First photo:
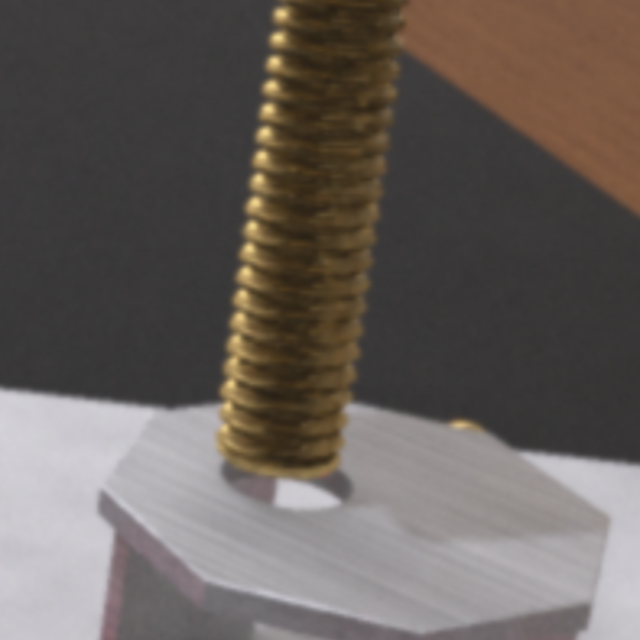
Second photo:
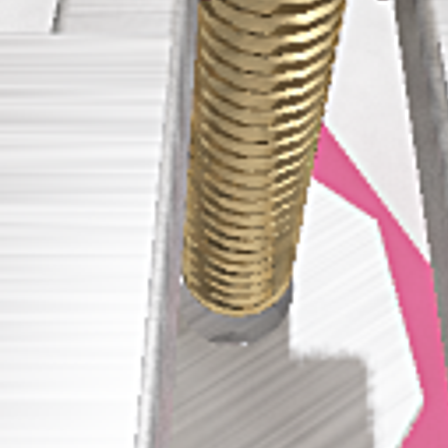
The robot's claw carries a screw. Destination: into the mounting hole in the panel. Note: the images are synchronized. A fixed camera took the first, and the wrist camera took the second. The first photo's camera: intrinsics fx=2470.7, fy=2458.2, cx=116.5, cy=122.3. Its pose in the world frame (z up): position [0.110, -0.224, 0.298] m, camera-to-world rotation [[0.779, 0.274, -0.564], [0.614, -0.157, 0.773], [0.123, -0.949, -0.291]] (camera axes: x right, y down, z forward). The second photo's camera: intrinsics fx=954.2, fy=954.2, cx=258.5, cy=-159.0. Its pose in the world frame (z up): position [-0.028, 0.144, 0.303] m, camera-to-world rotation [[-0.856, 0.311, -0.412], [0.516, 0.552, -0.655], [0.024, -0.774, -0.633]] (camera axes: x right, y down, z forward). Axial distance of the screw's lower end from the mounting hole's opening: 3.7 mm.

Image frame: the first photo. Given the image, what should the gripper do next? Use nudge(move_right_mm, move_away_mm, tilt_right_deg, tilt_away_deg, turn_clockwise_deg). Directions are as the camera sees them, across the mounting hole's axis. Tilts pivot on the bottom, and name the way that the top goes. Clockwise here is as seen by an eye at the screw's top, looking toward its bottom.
nudge(2.0, 0.9, 1, -3, 0)
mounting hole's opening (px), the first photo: (287, 478)
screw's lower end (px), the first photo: (277, 456)
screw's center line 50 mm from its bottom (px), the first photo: (322, 143)
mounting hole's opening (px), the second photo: (234, 284)
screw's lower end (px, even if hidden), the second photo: (236, 261)
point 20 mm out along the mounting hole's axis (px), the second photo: (235, 224)
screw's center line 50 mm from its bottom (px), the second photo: (257, 87)
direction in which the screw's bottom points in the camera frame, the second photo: [-0.08, 0.76, 0.64]
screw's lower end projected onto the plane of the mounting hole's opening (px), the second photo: (235, 272)
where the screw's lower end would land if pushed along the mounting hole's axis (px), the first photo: (274, 478)
